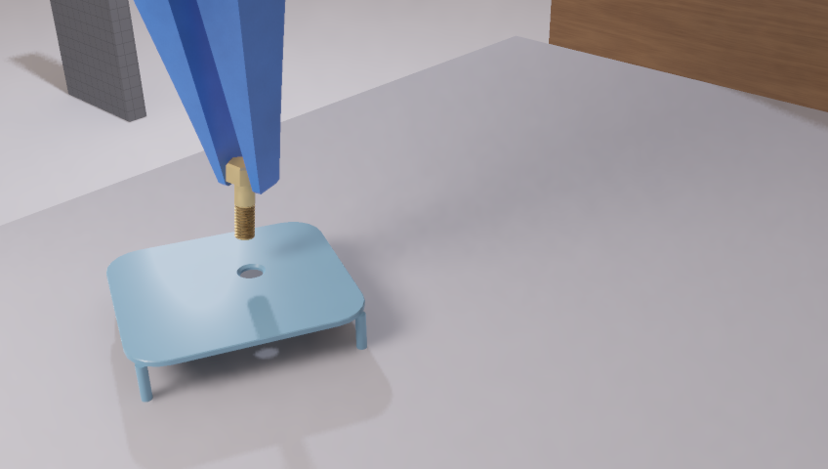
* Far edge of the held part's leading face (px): (244, 232)
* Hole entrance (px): (251, 270)
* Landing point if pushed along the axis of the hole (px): (247, 264)
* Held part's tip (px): (244, 236)
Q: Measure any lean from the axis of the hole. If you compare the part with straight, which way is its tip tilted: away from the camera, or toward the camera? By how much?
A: Toward the camera, 2.3 degrees
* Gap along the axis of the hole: 16.0 mm
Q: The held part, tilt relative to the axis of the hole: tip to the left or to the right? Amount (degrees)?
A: 5.8° left
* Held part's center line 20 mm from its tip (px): (244, 198)
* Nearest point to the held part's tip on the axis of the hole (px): (248, 242)
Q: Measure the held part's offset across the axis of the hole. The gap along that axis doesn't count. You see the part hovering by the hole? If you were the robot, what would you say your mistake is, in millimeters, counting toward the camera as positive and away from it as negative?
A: -6.1 mm
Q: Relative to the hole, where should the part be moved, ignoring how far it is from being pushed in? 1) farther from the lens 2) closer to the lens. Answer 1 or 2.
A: 2
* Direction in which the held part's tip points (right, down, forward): [-0.08, 0.90, 0.43]
